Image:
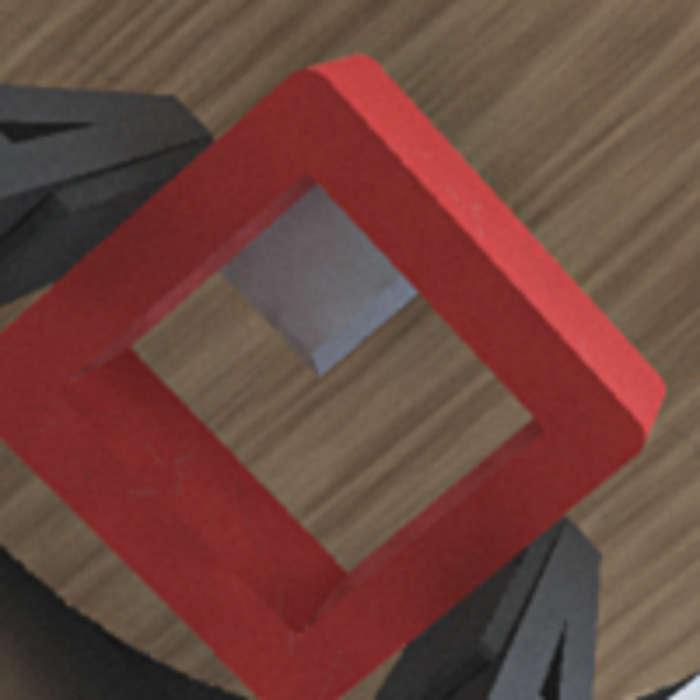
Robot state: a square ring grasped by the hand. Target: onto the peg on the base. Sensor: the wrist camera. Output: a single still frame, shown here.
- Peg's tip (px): (313, 266)
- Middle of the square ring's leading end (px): (353, 365)
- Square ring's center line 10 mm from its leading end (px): (310, 403)
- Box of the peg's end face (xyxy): [222, 178, 403, 353]
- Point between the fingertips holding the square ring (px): (335, 381)
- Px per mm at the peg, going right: 11.6
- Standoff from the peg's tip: 3.1 mm
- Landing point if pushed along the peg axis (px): (365, 355)
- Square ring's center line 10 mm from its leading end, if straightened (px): (310, 403)
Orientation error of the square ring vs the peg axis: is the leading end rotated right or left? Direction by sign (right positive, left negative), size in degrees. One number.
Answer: 0
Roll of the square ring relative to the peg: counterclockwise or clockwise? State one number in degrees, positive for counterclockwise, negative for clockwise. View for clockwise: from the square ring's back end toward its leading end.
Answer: 0
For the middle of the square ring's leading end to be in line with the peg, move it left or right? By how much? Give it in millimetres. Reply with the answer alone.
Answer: Left, 4.0 mm
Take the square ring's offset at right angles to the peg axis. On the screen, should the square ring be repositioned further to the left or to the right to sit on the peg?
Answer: It should be repositioned further to the left.
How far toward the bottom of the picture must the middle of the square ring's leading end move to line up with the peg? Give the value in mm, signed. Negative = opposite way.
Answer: -7.9
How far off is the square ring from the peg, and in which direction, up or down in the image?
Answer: 7.9 mm down
